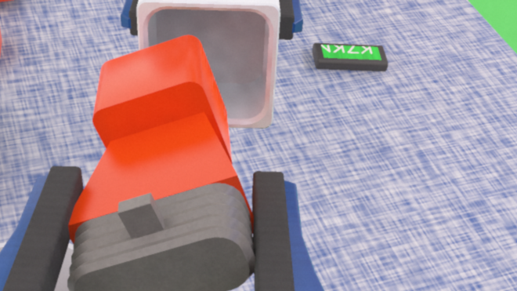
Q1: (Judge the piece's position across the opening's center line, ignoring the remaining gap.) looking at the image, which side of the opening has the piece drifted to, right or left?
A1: left

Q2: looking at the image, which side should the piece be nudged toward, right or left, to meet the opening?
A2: right

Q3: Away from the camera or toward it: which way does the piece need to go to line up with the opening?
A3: toward

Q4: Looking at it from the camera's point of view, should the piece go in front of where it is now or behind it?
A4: front

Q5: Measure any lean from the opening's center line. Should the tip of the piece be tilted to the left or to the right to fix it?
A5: The tip should be tilted to the right.

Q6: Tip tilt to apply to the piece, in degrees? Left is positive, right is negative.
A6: -4°

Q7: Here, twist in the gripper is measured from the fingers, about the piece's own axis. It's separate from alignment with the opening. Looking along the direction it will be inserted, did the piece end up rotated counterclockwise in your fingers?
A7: Yes

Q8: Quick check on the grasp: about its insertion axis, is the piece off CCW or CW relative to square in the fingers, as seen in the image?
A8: CCW

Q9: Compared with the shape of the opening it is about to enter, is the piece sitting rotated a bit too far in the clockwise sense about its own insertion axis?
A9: No

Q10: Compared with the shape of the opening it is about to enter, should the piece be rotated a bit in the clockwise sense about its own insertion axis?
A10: Yes

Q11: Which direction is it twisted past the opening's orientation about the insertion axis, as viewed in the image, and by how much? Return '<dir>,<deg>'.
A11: counterclockwise,19
